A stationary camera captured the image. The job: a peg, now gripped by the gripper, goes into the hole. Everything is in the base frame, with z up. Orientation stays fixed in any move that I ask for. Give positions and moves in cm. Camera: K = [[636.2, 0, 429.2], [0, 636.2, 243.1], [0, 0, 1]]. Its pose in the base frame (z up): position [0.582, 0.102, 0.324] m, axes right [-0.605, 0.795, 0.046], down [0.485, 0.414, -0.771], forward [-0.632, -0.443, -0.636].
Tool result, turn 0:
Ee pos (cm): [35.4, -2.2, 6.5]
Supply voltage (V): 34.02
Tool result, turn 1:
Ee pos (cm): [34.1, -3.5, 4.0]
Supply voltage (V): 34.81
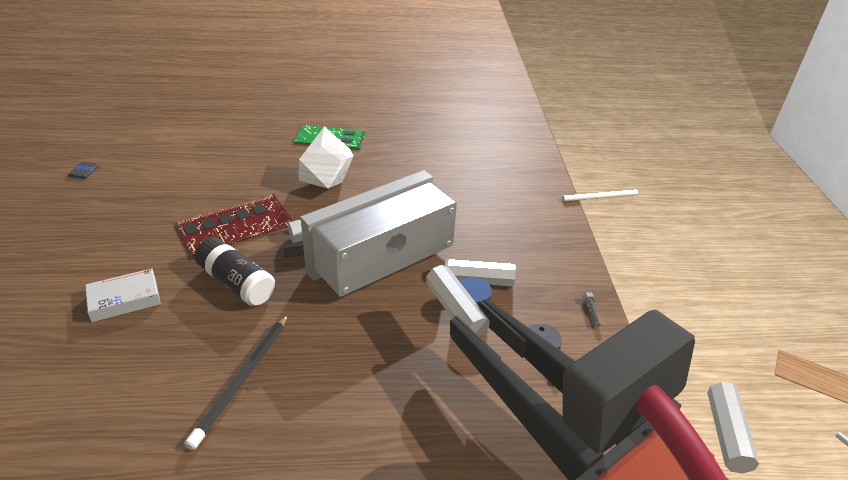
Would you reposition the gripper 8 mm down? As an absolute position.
[34.1, -3.5, 3.2]
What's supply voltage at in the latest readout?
34.81 V
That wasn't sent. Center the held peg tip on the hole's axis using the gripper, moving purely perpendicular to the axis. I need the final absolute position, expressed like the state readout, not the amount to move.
[34.1, -3.5, 3.4]
